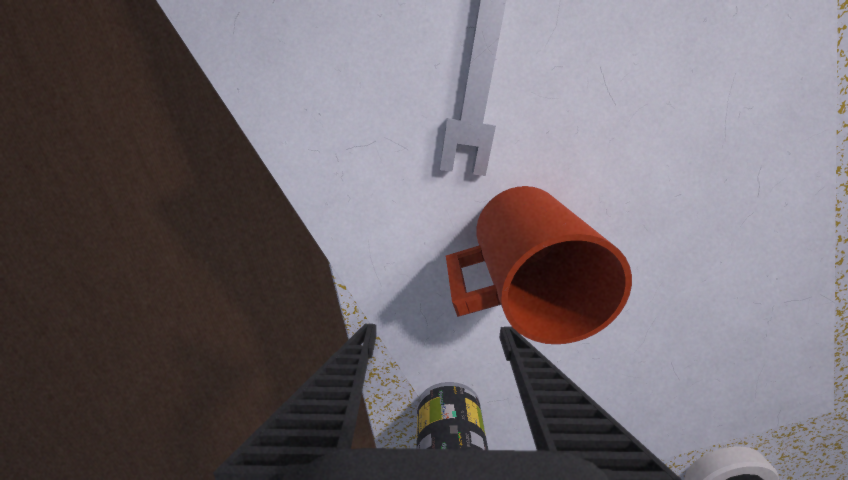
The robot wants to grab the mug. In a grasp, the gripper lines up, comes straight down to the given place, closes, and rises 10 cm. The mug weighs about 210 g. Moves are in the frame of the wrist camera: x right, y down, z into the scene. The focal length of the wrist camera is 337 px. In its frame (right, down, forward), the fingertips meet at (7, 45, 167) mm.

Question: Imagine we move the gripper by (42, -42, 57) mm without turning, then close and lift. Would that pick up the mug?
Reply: Yes.

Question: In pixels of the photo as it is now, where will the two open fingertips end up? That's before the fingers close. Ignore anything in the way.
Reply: (452, 242) and (544, 244)

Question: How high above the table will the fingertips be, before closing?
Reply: 53 mm
